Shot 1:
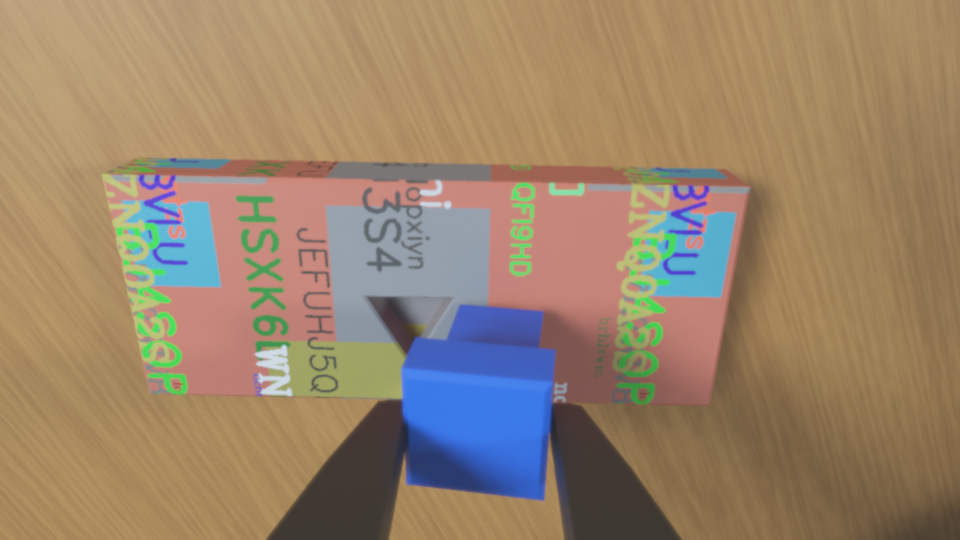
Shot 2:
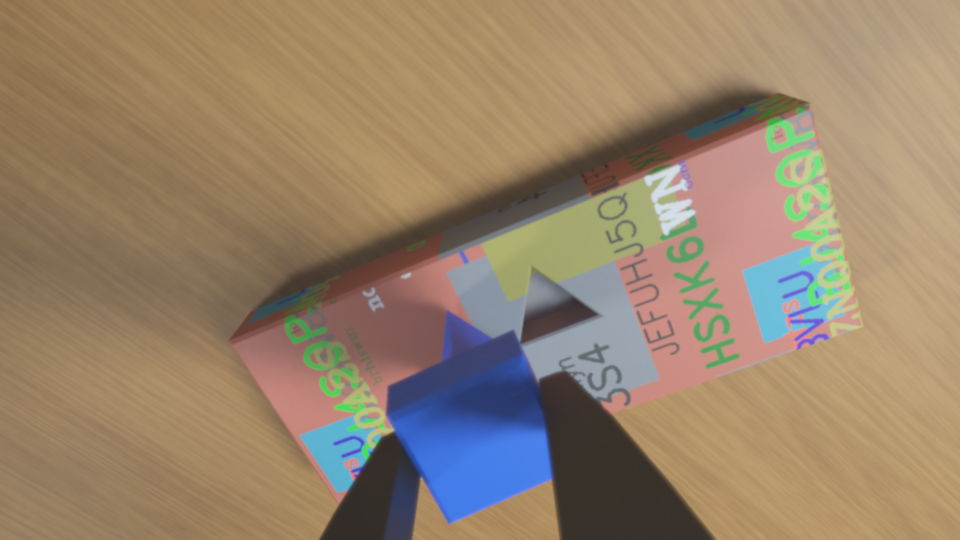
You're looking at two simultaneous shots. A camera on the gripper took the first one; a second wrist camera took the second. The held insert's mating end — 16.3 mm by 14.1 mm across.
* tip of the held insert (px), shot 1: (500, 328)
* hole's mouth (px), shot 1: (410, 320)
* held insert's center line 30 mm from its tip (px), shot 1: (478, 424)
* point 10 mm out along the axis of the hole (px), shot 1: (404, 345)
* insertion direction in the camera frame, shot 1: [0.01, -0.39, 0.92]
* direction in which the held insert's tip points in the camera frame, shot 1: [0.15, -0.41, 0.90]
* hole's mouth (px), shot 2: (550, 310)
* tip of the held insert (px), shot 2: (466, 348)
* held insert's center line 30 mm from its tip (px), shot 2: (482, 431)
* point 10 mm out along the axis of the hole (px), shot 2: (555, 335)
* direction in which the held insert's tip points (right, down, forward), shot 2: [-0.10, -0.31, 0.94]
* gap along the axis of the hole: 2.6 mm
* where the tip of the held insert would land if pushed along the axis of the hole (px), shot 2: (467, 342)
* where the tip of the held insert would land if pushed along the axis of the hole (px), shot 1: (500, 322)
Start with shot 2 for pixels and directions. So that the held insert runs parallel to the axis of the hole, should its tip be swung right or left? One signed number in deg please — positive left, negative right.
-7
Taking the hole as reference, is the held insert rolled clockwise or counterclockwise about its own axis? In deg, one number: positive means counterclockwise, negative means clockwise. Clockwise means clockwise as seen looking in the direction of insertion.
0
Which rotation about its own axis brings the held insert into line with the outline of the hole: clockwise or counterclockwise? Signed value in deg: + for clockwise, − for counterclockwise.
0
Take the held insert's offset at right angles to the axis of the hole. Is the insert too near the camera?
No
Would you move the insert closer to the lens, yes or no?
Yes
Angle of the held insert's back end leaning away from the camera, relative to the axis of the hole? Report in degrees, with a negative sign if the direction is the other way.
-4
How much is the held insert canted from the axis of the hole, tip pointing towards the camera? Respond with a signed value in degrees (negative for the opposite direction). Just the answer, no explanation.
-4
